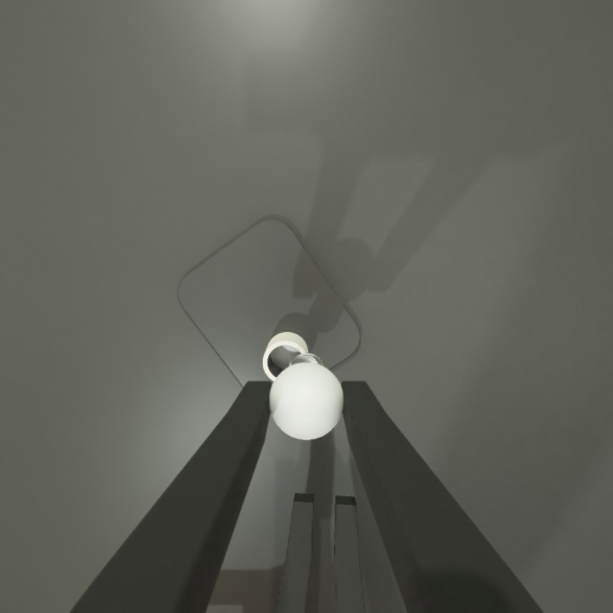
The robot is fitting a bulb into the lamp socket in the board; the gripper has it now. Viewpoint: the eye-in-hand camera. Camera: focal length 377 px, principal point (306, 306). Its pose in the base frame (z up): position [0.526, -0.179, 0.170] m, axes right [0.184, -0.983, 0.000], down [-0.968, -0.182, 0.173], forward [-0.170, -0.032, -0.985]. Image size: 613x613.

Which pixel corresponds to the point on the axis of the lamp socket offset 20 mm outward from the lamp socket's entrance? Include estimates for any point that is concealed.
(282, 380)
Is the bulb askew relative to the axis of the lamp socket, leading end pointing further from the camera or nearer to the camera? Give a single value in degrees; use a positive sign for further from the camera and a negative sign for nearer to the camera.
0
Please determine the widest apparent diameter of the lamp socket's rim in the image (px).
37 px
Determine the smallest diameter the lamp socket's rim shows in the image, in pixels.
35 px
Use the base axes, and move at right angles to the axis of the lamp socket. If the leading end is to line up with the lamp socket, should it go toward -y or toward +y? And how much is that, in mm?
+y, 8.5 mm
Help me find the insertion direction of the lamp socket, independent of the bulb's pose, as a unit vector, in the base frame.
[0.00, 0.00, -1.00]
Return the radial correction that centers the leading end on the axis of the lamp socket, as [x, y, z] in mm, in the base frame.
[-2.2, 8.5, 0.0]
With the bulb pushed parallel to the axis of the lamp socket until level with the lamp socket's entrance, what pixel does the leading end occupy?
(306, 361)
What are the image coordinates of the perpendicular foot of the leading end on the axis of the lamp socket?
(284, 370)
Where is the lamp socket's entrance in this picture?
(285, 362)
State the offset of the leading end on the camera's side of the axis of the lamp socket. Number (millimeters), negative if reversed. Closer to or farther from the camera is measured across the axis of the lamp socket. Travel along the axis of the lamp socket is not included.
1.4
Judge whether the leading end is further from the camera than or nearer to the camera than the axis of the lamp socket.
nearer
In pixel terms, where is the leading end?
(306, 369)
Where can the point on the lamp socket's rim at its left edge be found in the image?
(267, 361)
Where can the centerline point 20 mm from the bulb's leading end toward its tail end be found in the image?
(306, 389)
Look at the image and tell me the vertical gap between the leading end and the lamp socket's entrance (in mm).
9.7 mm
